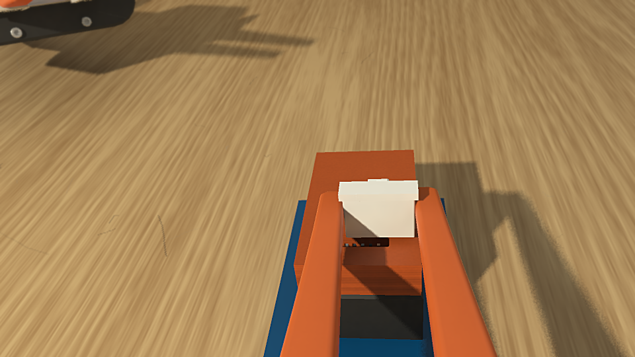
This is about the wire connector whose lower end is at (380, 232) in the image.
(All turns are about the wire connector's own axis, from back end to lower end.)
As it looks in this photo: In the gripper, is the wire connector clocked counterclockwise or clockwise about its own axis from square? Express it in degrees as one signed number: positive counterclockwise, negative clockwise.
-3
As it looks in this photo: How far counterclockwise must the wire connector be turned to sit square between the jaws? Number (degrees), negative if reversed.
3
